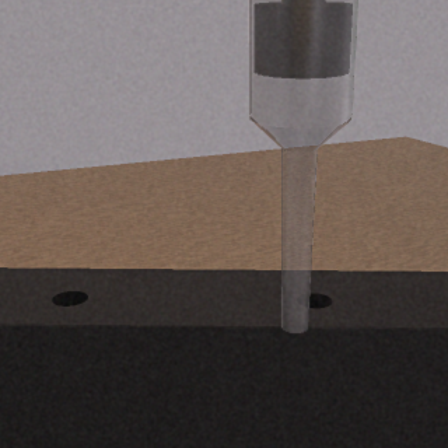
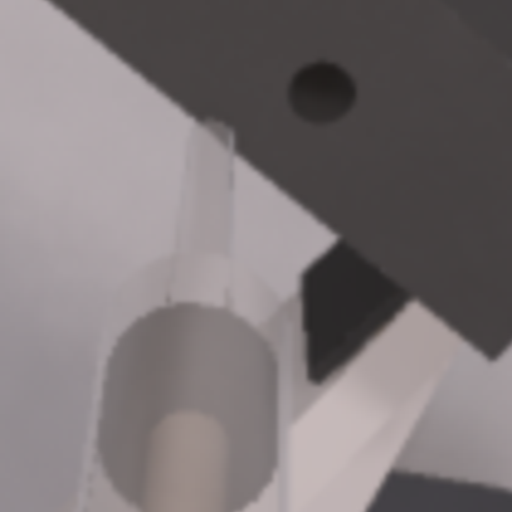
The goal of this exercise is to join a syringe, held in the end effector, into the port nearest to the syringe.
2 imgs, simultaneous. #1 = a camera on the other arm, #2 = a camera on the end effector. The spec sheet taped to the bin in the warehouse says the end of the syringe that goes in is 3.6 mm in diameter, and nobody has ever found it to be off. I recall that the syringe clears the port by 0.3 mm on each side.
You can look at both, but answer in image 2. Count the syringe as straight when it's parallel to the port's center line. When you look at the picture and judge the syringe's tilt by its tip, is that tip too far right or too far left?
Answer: The tip is too far right.
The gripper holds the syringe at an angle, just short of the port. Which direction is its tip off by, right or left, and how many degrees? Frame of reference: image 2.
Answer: Right, 2.3 degrees
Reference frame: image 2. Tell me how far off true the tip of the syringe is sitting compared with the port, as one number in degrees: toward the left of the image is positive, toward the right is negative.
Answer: -2.3°
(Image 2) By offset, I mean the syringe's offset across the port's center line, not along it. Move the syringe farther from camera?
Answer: No
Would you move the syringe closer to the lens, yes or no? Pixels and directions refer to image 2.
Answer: Yes
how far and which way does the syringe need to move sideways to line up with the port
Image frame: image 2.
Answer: 7 mm right
